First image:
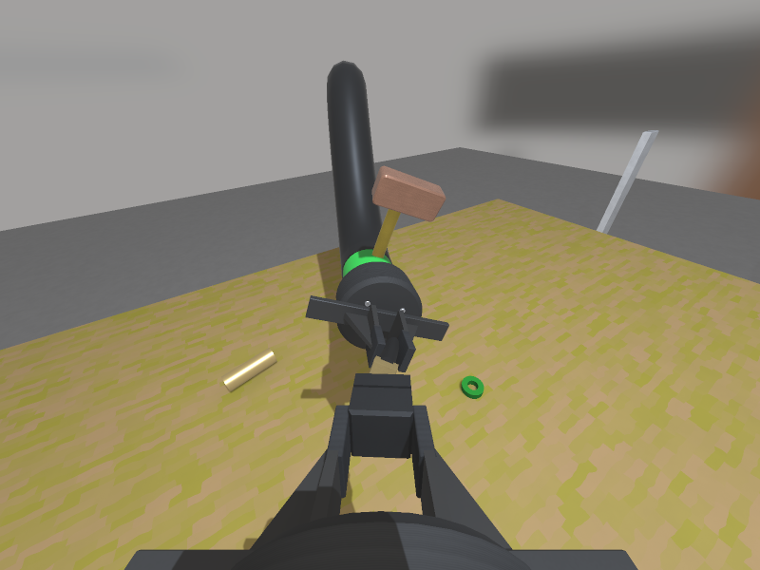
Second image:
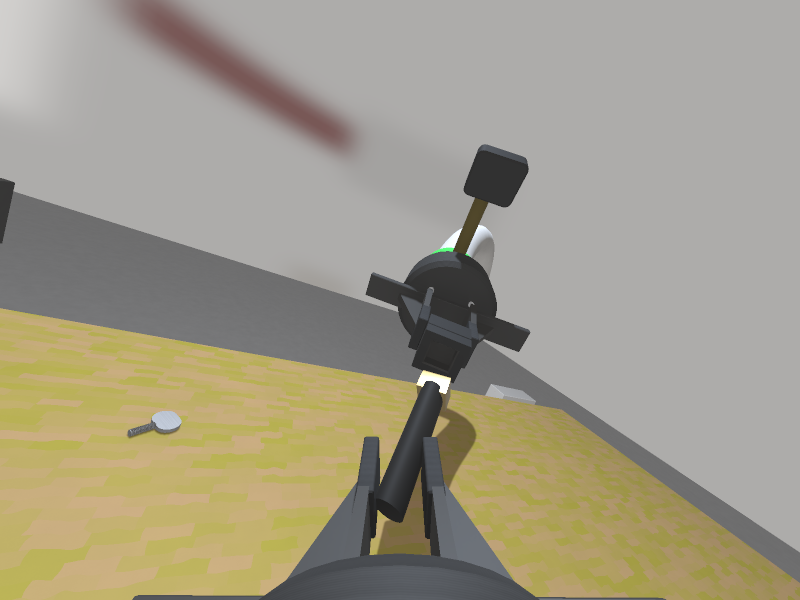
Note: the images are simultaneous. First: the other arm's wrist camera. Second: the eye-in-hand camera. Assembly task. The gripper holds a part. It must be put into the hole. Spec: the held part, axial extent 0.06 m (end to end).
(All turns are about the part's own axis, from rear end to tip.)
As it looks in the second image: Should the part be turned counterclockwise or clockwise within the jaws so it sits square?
Clockwise

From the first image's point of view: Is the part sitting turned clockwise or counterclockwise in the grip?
Clockwise

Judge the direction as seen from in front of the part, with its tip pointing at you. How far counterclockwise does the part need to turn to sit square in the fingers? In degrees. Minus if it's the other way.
6
